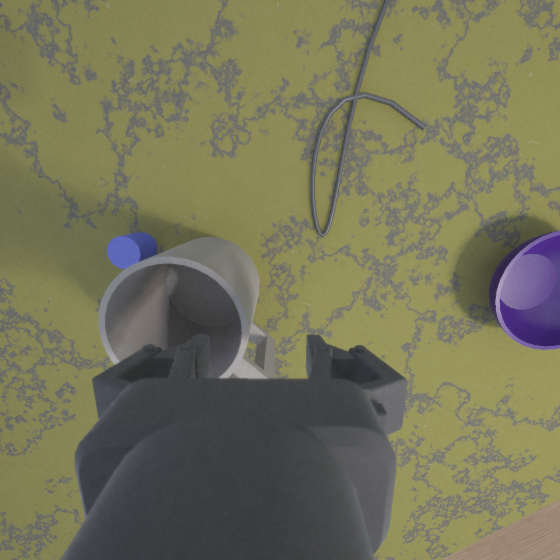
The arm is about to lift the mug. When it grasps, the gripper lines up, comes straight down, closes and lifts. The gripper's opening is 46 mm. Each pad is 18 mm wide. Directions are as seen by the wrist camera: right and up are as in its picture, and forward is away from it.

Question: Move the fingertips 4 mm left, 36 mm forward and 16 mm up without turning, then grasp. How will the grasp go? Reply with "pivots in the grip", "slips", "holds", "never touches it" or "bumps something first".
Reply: holds

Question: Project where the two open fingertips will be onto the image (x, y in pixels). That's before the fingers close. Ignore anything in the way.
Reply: (218, 309) and (294, 310)

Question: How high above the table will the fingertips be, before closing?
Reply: 76 mm

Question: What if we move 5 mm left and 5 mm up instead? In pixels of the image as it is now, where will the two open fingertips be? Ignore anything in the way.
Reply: (199, 340) and (295, 340)

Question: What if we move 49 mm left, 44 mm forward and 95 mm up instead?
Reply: (149, 183) and (222, 183)
